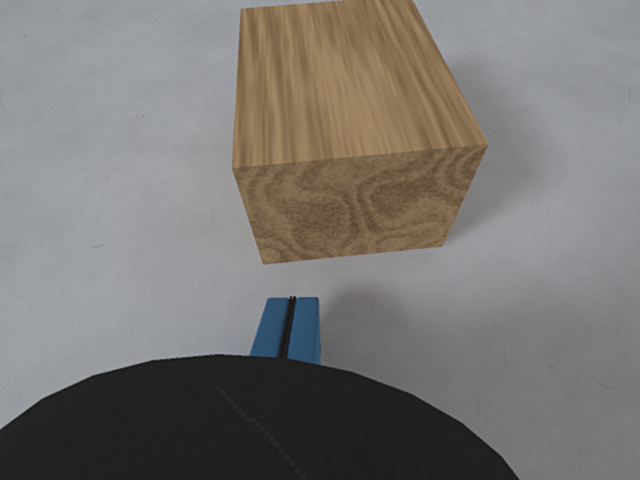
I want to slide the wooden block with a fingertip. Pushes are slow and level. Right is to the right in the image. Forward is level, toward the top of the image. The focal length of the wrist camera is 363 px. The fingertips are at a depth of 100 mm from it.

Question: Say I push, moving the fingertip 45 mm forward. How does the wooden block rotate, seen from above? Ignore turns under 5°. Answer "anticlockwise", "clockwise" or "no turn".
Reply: clockwise
